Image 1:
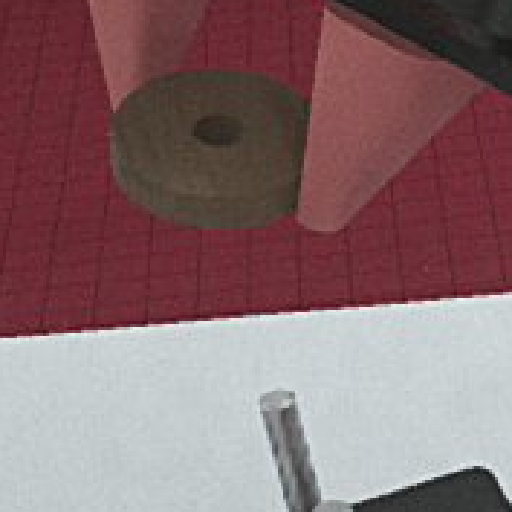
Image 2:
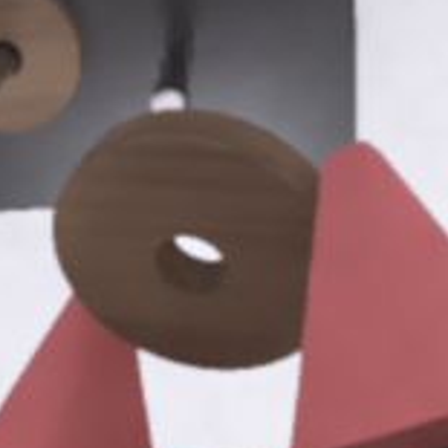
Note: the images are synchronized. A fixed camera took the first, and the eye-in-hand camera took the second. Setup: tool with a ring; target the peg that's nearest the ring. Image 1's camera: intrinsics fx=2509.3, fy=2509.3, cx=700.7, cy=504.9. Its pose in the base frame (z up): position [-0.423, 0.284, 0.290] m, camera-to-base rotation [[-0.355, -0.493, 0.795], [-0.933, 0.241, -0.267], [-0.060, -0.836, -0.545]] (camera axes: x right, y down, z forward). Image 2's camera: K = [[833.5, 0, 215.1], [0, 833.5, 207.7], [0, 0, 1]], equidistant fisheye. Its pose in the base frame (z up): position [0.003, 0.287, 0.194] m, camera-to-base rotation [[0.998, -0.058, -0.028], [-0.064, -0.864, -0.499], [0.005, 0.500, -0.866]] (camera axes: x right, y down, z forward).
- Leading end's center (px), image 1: (219, 163)
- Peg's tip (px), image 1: (276, 397)
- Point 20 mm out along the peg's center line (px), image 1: (251, 305)
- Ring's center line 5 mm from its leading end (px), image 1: (219, 140)
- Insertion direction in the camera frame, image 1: [0.13, 0.82, 0.56]
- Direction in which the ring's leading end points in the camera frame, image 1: [-0.13, 0.70, 0.70]
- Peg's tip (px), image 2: (168, 110)
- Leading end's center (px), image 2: (205, 231)
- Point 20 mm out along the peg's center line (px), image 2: (162, 151)
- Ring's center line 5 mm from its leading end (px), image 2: (195, 255)
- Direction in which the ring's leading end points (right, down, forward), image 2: [0.25, -0.58, 0.77]
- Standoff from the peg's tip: 45.8 mm
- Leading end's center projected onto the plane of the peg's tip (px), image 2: (208, 116)
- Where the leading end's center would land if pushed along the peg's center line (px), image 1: (276, 377)
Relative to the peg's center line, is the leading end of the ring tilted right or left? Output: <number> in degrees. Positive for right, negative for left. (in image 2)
13
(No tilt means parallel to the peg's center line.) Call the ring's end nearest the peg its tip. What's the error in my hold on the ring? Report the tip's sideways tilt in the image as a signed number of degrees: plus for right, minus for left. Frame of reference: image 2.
13°
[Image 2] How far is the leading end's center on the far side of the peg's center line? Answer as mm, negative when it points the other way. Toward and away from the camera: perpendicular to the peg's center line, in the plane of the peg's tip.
0.5
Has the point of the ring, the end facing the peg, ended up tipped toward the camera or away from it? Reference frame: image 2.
Toward the camera
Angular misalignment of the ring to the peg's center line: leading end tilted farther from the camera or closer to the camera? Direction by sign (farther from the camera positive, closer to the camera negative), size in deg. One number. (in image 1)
14
